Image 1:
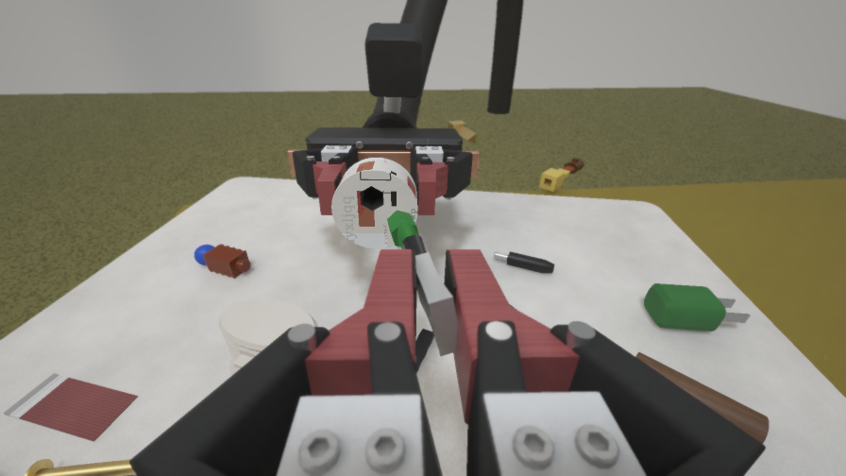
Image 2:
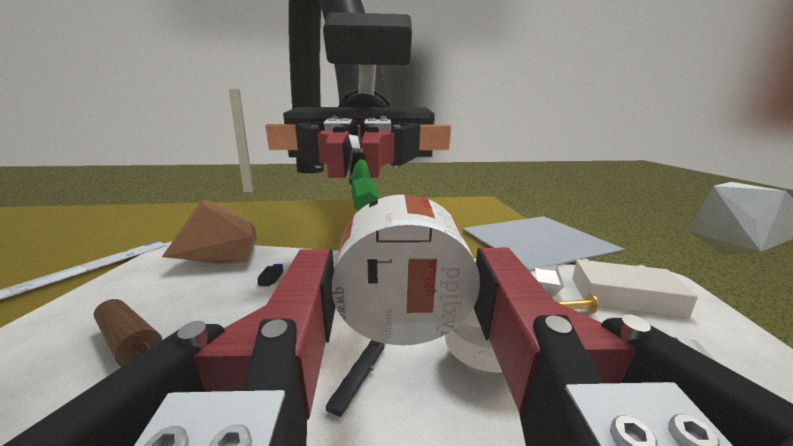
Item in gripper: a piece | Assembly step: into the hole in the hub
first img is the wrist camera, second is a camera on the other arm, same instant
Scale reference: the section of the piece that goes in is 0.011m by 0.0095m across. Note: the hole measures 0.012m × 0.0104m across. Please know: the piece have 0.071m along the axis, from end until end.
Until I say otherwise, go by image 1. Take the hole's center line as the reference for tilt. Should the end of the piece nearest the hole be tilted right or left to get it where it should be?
right
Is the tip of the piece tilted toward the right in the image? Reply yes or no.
no
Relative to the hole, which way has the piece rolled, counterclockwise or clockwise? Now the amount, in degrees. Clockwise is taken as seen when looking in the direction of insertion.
counterclockwise, 12°
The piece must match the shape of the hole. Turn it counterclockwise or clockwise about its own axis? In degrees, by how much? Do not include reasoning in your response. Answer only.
clockwise, 12°
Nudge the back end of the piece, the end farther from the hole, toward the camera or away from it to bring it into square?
Away from it
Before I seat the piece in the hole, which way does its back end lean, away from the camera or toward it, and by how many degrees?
Toward the camera, by 7 degrees.
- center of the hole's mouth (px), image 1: x=371, y=198
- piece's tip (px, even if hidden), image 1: x=399, y=221
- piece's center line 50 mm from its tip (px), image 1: x=426, y=281
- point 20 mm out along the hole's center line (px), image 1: x=367, y=215
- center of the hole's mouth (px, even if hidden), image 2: x=405, y=234
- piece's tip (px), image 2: x=367, y=203
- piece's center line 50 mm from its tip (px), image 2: x=354, y=160
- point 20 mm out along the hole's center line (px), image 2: x=402, y=209
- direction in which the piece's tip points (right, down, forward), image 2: [0.20, 0.50, -0.84]
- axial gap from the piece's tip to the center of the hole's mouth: 26 mm
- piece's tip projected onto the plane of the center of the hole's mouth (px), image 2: x=364, y=234
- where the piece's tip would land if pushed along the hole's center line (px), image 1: x=400, y=198
